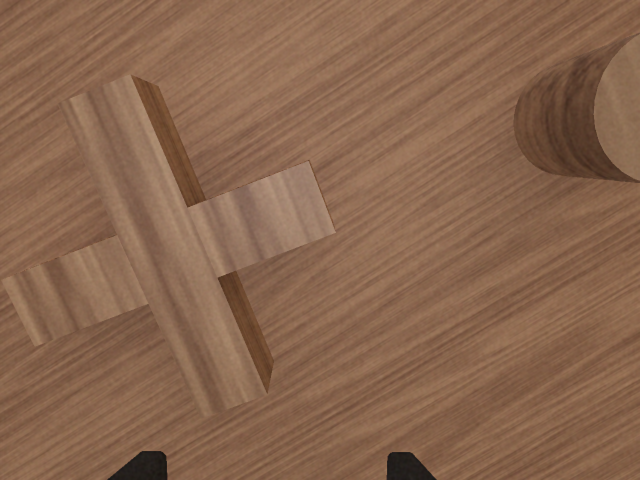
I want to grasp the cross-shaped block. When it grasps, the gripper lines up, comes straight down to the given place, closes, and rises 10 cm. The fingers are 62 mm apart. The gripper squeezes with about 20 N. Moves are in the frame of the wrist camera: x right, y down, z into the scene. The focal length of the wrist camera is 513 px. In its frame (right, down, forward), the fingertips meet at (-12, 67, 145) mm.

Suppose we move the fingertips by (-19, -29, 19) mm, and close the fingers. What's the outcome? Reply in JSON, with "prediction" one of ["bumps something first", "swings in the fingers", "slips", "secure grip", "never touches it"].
{"prediction": "secure grip"}

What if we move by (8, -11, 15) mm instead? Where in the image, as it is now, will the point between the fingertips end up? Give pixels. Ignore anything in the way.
(306, 418)
